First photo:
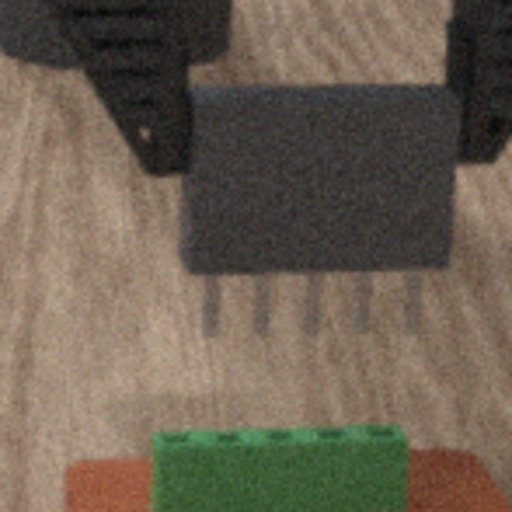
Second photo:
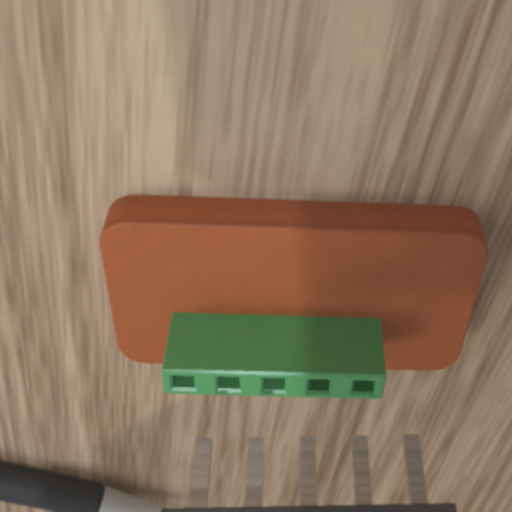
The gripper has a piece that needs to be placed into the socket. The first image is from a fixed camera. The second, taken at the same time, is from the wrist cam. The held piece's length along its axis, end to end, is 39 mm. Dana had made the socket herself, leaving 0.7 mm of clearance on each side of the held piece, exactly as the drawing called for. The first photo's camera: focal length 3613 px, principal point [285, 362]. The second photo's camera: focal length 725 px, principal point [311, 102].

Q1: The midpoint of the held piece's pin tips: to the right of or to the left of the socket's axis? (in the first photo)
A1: Right

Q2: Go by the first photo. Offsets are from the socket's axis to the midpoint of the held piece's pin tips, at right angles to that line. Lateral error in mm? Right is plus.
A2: 4.2 mm

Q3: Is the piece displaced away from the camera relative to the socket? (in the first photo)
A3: Yes

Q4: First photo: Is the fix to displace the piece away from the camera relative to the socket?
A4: No

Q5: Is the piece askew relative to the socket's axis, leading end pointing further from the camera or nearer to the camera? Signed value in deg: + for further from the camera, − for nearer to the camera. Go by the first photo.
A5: 2.9

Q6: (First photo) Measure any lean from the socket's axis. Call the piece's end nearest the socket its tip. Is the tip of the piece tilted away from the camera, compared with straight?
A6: Yes

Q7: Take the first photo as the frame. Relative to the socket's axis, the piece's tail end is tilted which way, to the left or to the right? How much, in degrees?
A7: 1.5° right

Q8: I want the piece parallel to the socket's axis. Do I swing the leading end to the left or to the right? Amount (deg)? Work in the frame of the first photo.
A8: 1.5° right

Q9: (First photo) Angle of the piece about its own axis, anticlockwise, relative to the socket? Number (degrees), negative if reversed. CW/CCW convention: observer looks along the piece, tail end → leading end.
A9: 2.8

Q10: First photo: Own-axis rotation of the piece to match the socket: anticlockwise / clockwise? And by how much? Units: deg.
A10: 2.8° clockwise
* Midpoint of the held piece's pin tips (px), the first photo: [310, 332]
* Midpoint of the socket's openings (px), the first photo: [280, 434]
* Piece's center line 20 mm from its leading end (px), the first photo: [317, 210]
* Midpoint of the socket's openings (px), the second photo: [274, 385]
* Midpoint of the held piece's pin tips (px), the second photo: [307, 439]
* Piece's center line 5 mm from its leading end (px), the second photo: [308, 472]
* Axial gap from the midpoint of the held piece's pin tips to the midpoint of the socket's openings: 14.0 mm
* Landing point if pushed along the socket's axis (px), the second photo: [307, 360]
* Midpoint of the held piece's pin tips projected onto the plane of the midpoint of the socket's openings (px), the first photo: [308, 417]
